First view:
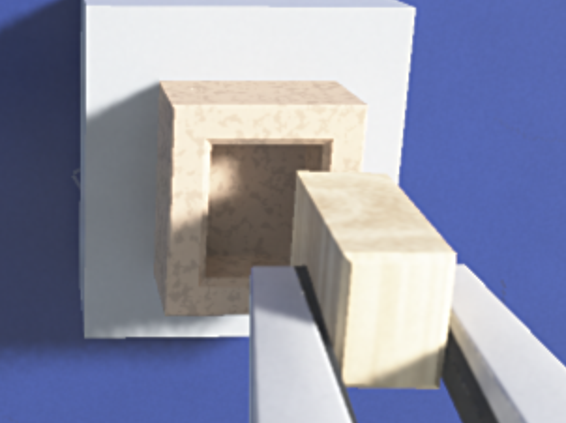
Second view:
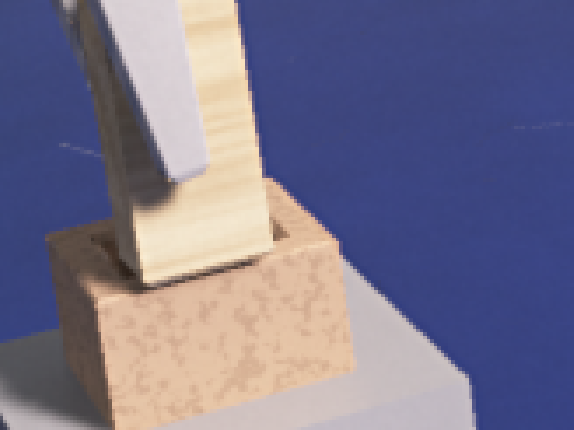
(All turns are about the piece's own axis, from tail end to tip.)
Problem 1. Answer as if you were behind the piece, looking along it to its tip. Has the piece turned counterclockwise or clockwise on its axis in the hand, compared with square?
Clockwise

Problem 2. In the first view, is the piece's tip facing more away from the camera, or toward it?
Away
